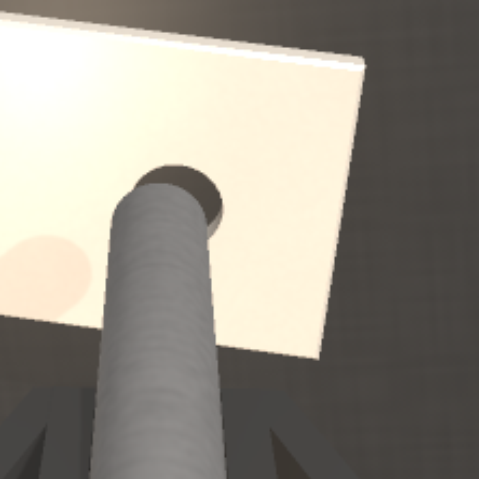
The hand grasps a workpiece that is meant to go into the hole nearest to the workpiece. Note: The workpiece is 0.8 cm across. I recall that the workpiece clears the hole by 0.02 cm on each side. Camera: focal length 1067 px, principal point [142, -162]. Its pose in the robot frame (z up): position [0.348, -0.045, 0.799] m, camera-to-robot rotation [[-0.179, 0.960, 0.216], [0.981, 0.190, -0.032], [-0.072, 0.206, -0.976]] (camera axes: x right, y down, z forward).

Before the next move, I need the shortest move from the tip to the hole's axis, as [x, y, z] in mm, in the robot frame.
[2.0, 1.6, 0.0]

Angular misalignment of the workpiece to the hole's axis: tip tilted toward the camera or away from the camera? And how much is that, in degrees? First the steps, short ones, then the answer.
If it were straight, the workpiece would be seen about 32° from end-on
It's seen about 31° from end-on
Its tail end leans 32 - 31 = 1° toward the camera, so its tip points away from the camera
Final answer: Away, 1 degree

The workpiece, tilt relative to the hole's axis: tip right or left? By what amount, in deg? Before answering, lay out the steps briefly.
Tip at [158, 227]
20 mm back along its center line: [158, 394]
If it were straight, that would be at [141, 399]
The difference has a component of 16.3 px right
At about 15.34 px/mm, that's 16.3 / 15.34 = 1.1 mm
Its tail end leans asin(1.1 / 20) = 3° that way, so its tip points left
Final answer: Left, 3 degrees

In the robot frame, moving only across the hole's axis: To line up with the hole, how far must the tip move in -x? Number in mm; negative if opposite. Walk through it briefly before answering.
Move right ≈ 1.3 mm, along [-0.11, 0.99, 0.00]
Move away from the camera ≈ 2.2 mm, along [0.99, 0.11, 0.00]
x: 1.3 × -0.11 + 2.2 × 0.99 = 2.0 mm
Final answer: -2.0

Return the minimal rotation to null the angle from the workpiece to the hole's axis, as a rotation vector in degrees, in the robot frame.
[3, 2, 0]

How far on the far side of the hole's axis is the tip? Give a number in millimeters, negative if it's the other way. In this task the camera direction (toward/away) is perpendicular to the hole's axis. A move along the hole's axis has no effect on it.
-2.2
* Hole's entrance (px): [175, 207]
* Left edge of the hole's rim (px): [129, 202]
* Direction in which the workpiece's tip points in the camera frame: [0.02, -0.19, 0.98]
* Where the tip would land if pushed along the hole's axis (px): [163, 184]
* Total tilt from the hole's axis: 3 degrees
